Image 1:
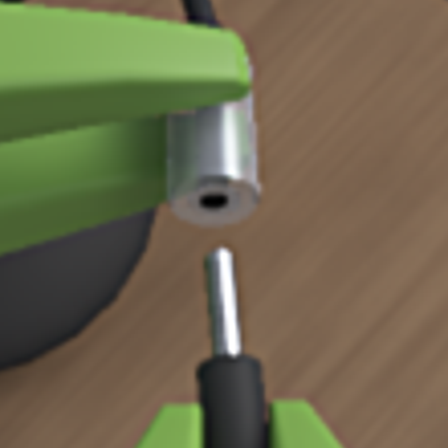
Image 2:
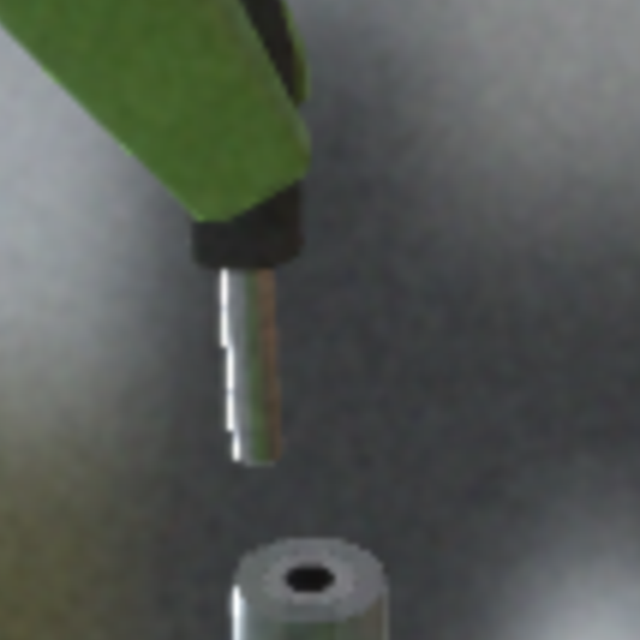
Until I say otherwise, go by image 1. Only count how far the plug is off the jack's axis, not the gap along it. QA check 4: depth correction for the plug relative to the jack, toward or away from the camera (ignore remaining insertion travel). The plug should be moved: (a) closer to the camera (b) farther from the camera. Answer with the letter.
b

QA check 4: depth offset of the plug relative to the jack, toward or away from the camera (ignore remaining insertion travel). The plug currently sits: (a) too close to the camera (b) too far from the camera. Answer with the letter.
a

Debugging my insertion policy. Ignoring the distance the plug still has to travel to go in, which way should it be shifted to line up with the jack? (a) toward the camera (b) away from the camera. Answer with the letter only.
b

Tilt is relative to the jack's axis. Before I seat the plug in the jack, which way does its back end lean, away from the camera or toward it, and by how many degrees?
Toward the camera, by 2 degrees.

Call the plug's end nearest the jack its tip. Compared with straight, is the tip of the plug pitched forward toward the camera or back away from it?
The tip is pitched back away from the camera.

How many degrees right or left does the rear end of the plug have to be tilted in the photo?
2° left.
